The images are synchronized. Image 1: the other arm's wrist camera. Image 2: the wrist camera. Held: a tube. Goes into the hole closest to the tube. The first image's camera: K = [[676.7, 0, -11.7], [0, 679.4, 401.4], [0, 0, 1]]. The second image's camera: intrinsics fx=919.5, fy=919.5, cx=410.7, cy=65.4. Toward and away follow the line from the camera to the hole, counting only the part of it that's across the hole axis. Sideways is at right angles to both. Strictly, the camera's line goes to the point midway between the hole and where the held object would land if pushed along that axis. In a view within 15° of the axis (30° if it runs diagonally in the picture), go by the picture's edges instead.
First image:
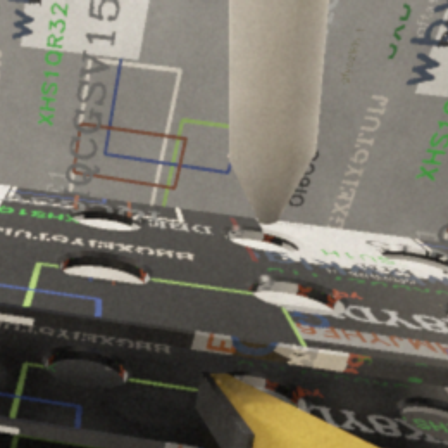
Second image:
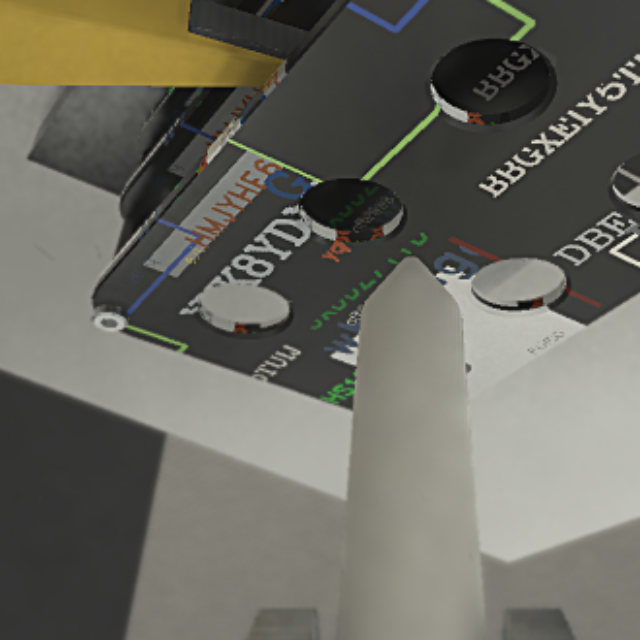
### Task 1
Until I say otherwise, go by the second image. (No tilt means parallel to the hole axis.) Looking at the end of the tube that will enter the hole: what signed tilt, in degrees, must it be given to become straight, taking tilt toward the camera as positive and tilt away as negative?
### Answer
20°
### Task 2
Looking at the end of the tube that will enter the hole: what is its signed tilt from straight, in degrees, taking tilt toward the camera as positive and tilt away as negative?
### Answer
-20°
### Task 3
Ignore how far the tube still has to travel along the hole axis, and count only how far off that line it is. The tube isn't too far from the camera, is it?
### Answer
No, it isn't.
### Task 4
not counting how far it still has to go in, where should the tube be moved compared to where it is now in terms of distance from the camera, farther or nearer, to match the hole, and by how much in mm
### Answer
farther, 2.0 mm
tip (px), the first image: [268, 220]
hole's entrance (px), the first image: [297, 294]
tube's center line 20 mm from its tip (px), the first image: [273, 108]
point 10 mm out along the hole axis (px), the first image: [315, 240]
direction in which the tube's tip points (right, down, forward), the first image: [0.22, 0.75, 0.62]
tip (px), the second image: [411, 266]
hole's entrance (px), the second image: [350, 215]
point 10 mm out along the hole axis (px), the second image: [346, 268]
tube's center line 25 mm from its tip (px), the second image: [411, 387]
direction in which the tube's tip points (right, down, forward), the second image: [0.00, -0.40, 0.92]
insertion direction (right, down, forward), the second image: [0.00, -0.68, 0.73]
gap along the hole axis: 0.0107 m
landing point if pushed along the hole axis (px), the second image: [411, 209]
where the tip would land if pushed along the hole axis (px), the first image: [251, 275]
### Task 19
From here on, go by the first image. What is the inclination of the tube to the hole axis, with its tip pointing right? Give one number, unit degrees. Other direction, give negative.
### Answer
12
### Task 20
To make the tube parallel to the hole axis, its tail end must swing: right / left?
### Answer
right
